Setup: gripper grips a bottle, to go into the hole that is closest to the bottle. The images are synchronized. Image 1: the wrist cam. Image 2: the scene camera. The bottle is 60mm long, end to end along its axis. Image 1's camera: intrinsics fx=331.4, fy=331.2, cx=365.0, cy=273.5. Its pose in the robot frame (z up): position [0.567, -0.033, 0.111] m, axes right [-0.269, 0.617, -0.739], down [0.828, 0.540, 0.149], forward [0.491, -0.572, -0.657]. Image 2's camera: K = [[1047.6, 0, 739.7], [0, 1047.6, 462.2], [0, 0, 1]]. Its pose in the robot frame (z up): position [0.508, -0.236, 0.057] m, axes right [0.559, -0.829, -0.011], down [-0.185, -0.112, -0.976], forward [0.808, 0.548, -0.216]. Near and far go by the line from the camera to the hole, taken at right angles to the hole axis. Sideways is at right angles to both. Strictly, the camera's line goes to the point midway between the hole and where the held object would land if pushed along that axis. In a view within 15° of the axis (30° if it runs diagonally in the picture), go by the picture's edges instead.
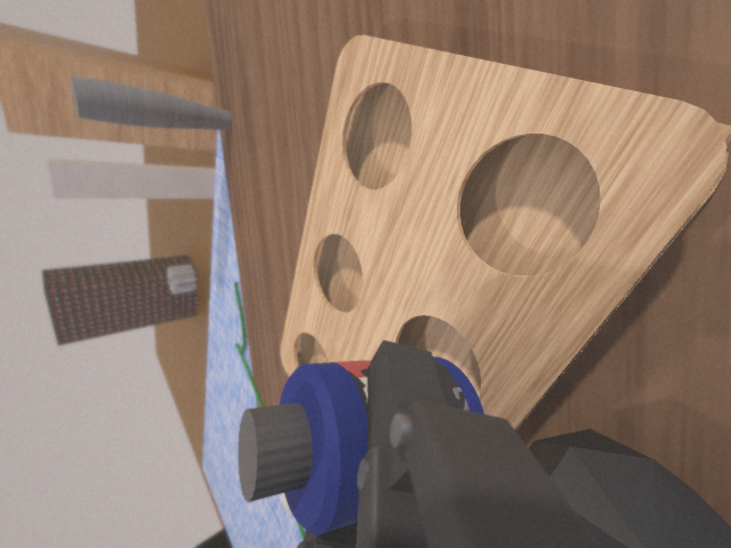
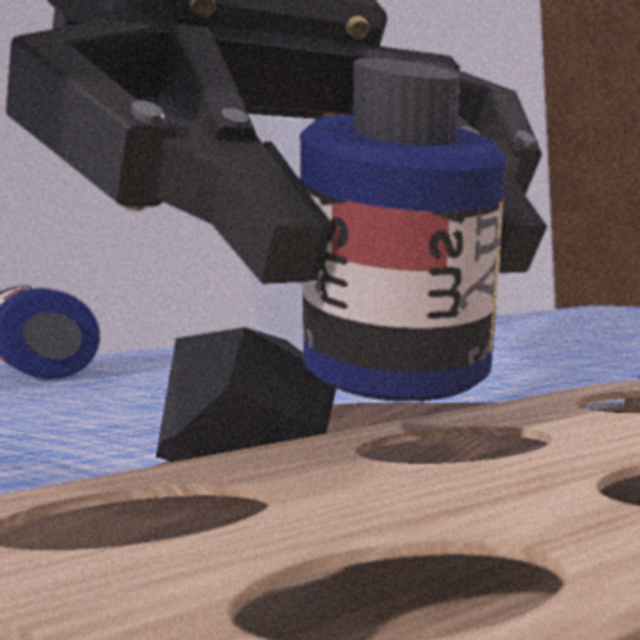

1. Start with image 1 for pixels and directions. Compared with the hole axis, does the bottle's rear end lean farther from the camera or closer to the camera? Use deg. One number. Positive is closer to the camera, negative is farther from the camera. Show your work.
If it were straight, the bottle would be seen about 47° from end-on
It's seen about 48° from end-on
Its rear end leans 48 - 47 = 1° farther from the camera, so its leading end points closer to the camera
Answer: -1
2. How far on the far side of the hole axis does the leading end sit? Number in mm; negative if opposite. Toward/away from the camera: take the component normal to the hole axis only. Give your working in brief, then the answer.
Image 1: leading end at [442, 416], hole at [432, 366]
Image 2: leading end at [400, 368], hole at [456, 443]
Let g be the gap along the axis, d the offset away from image 1's camera, and s the offset downward in image 1
s ≈ 15.2 mm
In image 1 it looks 5.2 mm out along the axis: 0.69 g + 0.72 d - 0.06 s = 5.2
In image 2 it looks 16.4 mm out along the axis: 0.98 g + 0.07 d + 0.18 s = 16.4
Solving: g = 14.3 mm, d = -5.2 mm
Answer: -5.2
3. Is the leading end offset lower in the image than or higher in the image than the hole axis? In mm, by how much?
lower, 15.2 mm
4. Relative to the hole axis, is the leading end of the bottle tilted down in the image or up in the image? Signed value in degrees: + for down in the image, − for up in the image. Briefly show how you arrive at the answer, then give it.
Leading end at [442, 416]
50 mm back along its center line: [290, 445]
If it were straight, that would be at [309, 514]
The difference has a component of 69.4 px up in the image
At about 4.77 px/mm, that's 69.4 / 4.77 = 14.5 mm
Its rear end leans asin(14.5 / 50) = 17° that way, so its leading end points down in the image
Answer: 17
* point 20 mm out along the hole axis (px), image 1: [396, 385]
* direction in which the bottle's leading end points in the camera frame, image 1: [0.85, 0.08, 0.52]
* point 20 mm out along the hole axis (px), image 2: [449, 345]
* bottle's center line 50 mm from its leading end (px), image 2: [406, 124]
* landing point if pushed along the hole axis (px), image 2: [405, 435]
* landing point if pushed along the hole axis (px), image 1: [466, 398]
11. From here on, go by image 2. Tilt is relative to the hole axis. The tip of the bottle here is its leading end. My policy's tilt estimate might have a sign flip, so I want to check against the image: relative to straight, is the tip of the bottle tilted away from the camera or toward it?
The tip is tilted away from the camera.
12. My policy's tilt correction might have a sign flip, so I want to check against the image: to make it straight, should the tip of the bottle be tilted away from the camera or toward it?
The tip should be tilted toward the camera.
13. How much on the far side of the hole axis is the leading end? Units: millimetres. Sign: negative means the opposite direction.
12.5
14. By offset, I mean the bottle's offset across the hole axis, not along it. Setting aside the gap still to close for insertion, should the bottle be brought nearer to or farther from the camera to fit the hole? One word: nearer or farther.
nearer
